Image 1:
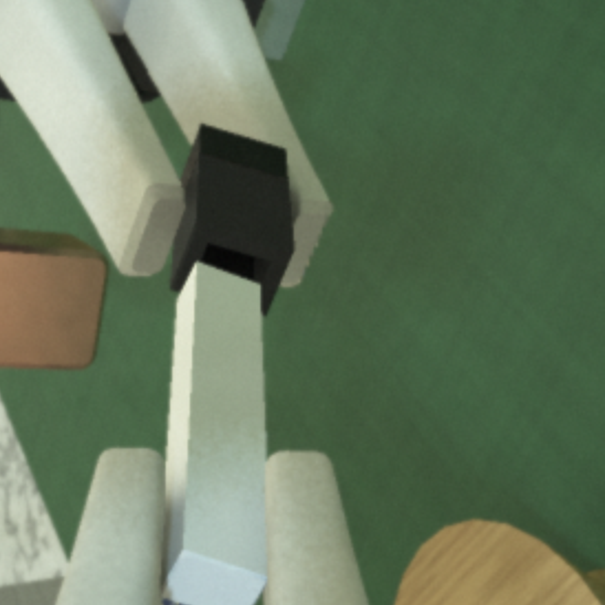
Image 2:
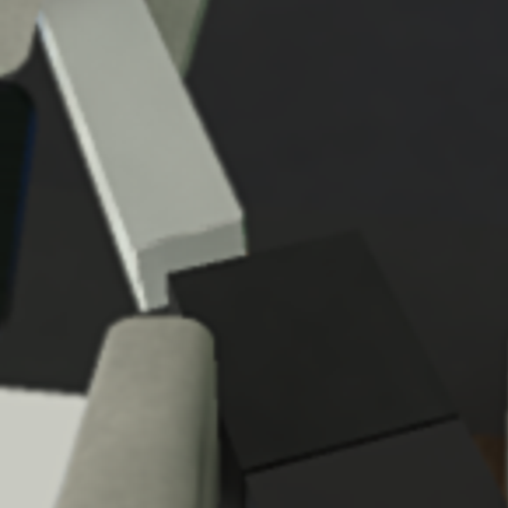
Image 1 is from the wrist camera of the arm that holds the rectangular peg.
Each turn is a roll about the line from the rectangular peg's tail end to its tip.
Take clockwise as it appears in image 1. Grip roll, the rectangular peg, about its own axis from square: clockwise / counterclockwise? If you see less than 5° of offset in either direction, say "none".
clockwise
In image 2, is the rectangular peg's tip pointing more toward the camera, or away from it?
toward
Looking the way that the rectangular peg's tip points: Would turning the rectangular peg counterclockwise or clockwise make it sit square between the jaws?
counterclockwise
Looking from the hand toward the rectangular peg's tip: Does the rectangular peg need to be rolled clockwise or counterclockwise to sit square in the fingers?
counterclockwise
